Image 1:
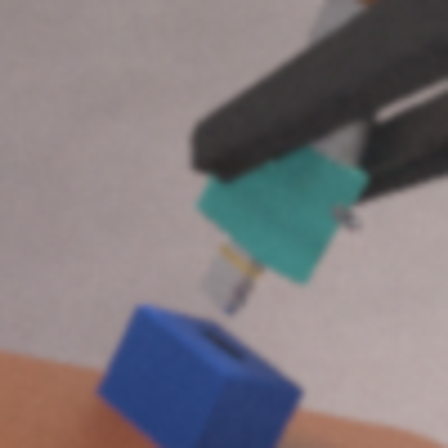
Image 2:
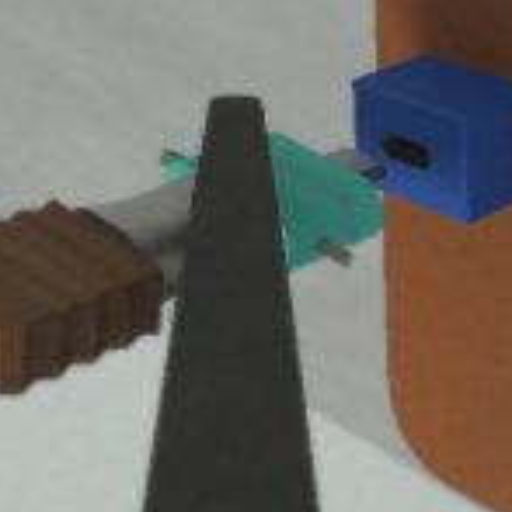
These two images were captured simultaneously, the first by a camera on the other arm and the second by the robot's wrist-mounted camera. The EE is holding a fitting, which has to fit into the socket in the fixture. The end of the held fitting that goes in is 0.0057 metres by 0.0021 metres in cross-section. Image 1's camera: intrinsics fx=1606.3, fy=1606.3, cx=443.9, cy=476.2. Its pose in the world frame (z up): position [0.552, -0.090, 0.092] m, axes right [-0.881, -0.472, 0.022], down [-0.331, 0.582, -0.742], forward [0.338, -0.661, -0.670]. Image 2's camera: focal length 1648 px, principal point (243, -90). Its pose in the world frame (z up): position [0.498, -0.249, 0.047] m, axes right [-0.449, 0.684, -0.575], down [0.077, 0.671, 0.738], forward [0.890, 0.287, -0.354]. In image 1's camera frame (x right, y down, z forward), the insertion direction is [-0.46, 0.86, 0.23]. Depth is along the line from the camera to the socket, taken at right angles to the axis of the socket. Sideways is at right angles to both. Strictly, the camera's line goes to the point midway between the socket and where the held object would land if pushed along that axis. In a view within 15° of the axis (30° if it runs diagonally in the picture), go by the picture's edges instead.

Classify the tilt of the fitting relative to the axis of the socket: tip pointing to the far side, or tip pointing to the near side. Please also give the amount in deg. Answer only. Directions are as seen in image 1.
0 deg

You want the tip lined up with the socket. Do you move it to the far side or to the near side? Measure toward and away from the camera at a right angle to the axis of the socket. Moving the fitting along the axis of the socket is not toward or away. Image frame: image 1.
near side

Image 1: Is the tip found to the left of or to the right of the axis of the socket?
left

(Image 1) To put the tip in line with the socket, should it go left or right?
right

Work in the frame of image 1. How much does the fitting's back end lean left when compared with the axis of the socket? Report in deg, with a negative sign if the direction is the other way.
-3

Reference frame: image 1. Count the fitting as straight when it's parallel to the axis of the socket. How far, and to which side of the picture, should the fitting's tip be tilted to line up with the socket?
3° to the right

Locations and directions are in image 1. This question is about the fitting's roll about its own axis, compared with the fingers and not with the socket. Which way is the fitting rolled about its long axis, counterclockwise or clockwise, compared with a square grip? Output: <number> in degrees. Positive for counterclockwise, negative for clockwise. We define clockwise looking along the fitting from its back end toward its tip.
0
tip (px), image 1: (217, 303)
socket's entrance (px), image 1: (222, 345)
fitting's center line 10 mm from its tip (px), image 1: (271, 206)
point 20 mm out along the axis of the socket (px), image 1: (320, 143)
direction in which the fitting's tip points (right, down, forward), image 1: [-0.51, 0.83, 0.22]
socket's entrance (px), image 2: (405, 151)
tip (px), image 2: (365, 164)
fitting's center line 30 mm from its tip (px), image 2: (94, 268)
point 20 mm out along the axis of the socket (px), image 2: (232, 222)
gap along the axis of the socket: 3.1 mm
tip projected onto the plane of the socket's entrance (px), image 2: (389, 154)
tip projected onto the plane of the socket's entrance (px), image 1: (202, 333)
